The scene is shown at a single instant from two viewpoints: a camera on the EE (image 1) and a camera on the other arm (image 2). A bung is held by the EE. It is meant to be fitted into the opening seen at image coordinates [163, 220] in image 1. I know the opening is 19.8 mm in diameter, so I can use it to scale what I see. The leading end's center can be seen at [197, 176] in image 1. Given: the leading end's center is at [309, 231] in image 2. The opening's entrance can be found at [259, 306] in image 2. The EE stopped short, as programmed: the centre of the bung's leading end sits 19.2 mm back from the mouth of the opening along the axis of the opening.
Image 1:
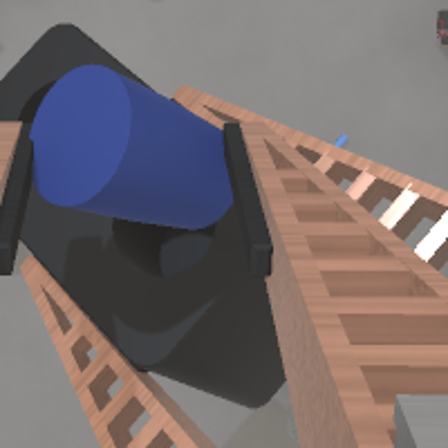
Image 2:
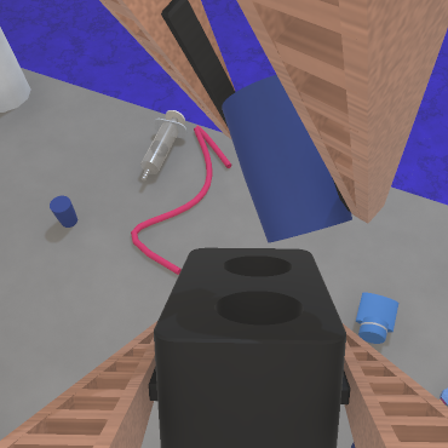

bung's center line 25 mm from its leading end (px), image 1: [87, 137]
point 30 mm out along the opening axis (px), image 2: [261, 169]
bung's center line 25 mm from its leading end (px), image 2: [275, 103]
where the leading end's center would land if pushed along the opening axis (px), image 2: [304, 321]
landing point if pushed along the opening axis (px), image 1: [229, 209]
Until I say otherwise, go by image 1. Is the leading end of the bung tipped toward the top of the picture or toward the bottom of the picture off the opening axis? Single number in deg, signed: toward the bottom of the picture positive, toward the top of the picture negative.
-1
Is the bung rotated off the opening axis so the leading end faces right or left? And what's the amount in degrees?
right, 21°
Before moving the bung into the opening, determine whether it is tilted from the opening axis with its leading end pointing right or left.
right
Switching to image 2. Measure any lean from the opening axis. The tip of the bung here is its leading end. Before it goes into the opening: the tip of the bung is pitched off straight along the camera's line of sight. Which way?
Toward the lens
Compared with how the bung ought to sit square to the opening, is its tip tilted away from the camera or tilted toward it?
Toward it
